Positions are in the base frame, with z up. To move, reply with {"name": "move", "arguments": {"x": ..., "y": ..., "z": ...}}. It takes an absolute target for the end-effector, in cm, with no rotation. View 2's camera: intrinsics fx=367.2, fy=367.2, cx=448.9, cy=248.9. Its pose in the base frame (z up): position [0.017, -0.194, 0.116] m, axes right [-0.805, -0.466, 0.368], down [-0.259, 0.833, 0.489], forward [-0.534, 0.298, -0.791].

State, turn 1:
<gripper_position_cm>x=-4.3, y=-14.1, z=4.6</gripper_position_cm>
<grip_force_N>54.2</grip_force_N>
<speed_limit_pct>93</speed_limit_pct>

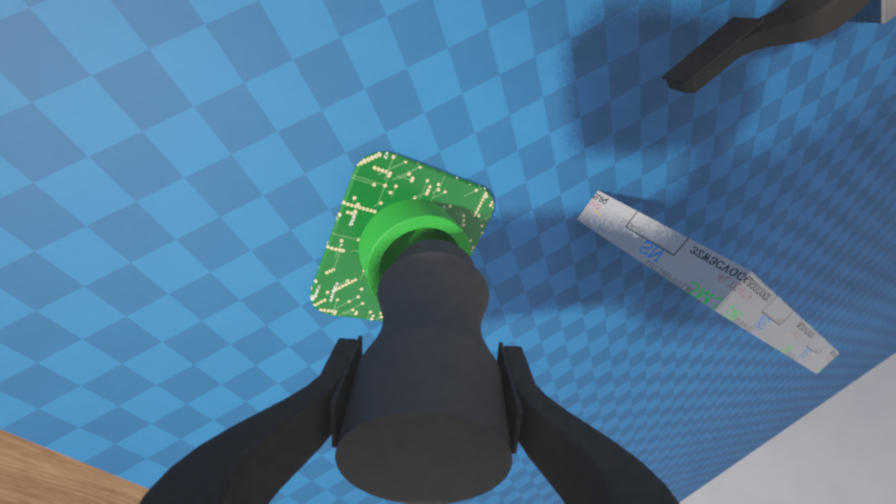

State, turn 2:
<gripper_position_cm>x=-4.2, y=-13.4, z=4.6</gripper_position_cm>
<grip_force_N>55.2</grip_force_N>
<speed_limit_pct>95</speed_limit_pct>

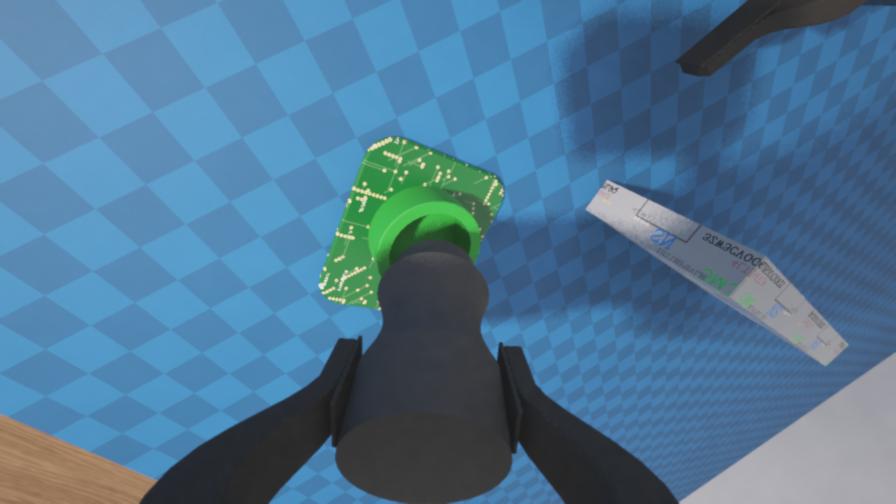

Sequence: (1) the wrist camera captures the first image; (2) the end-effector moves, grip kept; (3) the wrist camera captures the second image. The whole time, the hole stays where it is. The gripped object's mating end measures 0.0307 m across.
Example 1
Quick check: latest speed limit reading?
95%

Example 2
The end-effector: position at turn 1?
x=-4.3, y=-14.1, z=4.6

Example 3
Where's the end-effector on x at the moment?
-4.2
